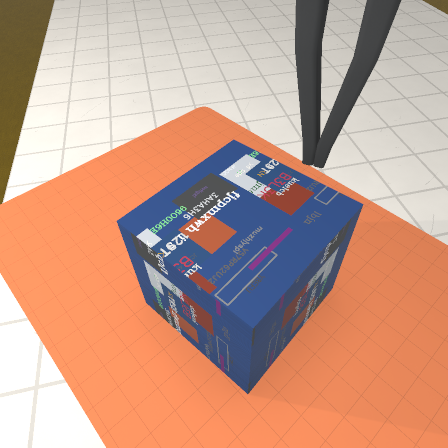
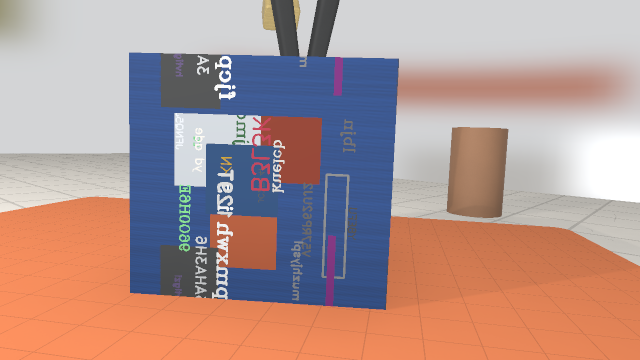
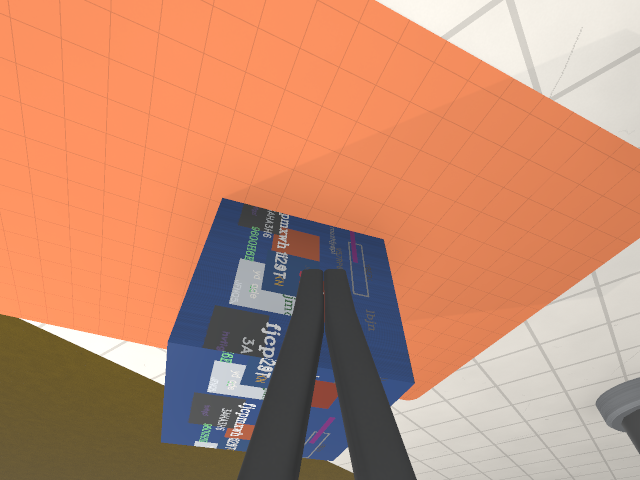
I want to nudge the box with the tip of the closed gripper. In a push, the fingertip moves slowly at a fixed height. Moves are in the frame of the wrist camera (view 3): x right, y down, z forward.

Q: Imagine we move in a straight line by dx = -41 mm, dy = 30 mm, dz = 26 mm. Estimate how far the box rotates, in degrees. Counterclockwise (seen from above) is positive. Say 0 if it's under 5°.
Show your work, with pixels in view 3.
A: The push goes from (323, 282) to (227, 346).
In view 3, it goes mostly left.
The center of mass is at (279, 334). Projected to the push's height, it's at (274, 388).
The push's line passes above the center of mass.
Pushing left, above the center of mass, turns it counterclockwise.
Answer: 20

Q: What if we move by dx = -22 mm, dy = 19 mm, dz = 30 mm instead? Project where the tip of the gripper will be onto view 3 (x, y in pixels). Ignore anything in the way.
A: (271, 319)

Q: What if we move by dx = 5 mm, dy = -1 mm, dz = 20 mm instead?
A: (336, 274)
